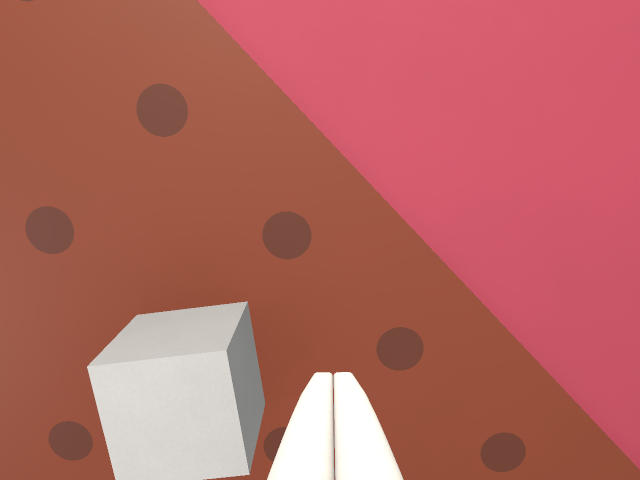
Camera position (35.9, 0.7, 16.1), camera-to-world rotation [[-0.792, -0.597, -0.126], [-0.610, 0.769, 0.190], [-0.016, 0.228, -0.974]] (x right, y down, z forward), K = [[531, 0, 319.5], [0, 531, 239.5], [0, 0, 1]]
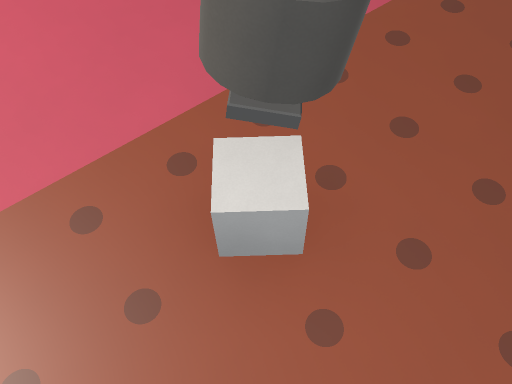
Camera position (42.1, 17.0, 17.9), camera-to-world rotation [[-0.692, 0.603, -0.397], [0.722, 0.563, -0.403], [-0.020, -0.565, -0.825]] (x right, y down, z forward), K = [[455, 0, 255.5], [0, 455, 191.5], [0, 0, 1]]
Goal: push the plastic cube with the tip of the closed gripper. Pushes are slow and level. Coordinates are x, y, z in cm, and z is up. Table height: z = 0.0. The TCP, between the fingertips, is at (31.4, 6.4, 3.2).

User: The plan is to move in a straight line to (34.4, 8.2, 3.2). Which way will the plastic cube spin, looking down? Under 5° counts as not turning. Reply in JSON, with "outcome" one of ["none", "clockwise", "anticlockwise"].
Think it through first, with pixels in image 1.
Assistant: The push goes from (333, 395) to (203, 380).
In image 1, it goes mostly left.
The center of mass is at (188, 387). Projected to the push's height, it's at (174, 413).
The push's line passes above the center of mass.
Pushing left, above the center of mass, turns it counterclockwise.
Answer: {"outcome": "anticlockwise"}

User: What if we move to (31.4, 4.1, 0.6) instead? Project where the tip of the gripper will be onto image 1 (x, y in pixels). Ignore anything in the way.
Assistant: (377, 298)
